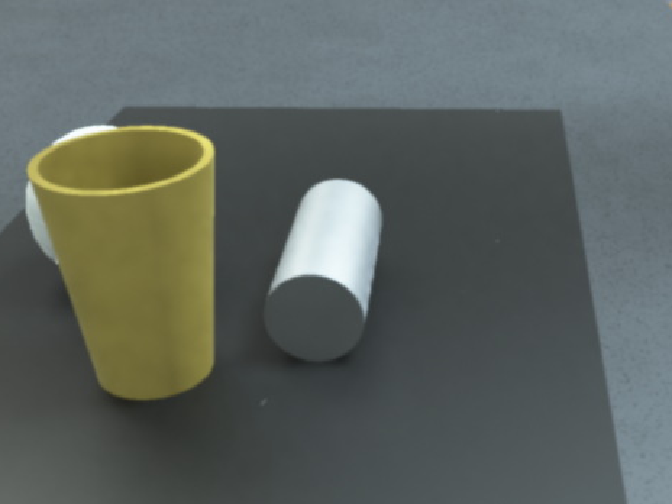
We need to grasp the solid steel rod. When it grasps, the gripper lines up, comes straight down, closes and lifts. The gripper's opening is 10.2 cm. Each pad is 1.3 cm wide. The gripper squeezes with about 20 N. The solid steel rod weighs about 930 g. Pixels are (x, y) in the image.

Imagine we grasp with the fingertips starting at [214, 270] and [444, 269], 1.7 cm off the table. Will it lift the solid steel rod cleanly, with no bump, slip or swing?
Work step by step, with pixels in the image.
Way in: clear.
The fingers overlap it by 2.3 cm from their tips.
Width at the pads: 4.0 cm
Once gripped, the pads press on it head-on.
Weight: about 930 g
Center of mass: [328, 264], 0.0 cm horizontally from the middle of where it's gripped
The pads can hold that.
Answer: Yes
